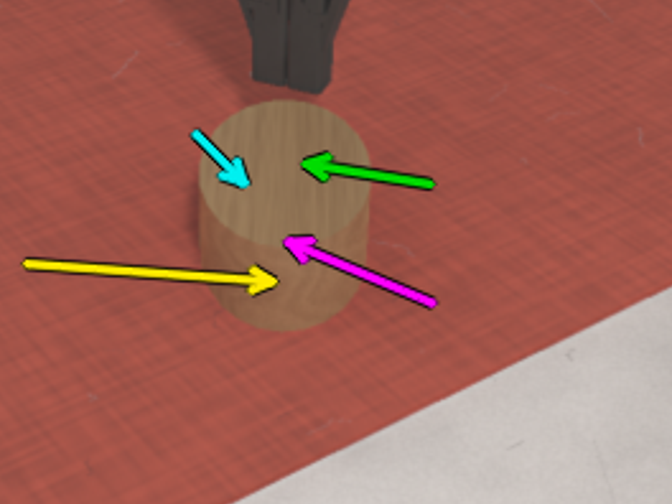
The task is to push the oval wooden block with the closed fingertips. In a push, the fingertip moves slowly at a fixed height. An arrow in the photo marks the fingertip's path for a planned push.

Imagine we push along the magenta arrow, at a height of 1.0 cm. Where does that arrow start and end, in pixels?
From [432, 303] to [289, 242]

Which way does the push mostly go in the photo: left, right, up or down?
left

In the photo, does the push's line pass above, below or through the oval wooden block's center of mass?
Below it

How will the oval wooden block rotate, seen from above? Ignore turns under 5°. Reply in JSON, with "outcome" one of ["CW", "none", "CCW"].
{"outcome": "CW"}
